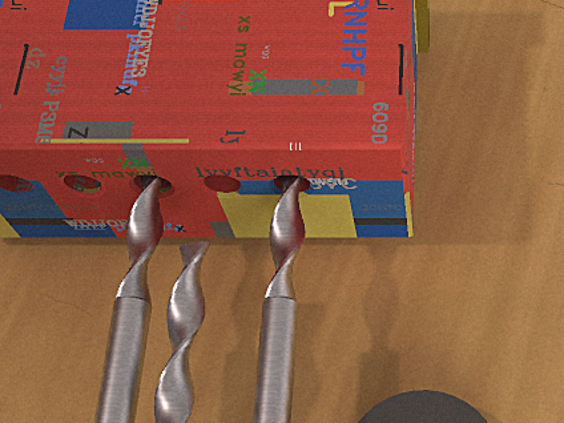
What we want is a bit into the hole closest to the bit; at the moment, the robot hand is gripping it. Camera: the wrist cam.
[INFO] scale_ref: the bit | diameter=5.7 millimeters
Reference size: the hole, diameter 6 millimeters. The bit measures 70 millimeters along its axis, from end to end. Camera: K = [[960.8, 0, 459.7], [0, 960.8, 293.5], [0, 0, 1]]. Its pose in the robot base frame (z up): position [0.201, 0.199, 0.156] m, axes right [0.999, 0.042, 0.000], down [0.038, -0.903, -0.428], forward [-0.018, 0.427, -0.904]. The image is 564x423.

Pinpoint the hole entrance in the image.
(221, 186)
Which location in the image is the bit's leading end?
(195, 245)
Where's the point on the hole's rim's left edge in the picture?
(203, 183)
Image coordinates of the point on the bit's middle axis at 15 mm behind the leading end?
(183, 333)
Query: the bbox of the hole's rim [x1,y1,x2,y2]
[203, 176, 240, 195]
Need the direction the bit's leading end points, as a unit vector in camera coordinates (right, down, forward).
[0.00, -0.90, 0.43]
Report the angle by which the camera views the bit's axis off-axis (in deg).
63 degrees
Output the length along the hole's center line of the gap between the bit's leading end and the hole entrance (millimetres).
11.9 mm
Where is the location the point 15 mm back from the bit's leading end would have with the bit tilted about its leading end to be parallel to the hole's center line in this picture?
(183, 333)
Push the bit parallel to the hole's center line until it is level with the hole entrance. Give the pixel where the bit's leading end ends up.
(203, 181)
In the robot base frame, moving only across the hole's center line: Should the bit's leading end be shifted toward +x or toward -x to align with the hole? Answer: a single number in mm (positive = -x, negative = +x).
-2.6
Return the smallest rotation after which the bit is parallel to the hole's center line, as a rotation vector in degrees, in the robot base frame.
[0, 0, 0]
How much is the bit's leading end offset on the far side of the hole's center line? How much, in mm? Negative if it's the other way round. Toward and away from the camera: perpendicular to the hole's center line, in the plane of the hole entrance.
-0.6
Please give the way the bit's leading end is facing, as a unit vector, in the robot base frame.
[-0.04, 1.00, 0.00]
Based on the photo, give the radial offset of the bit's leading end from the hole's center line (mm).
3.0 mm
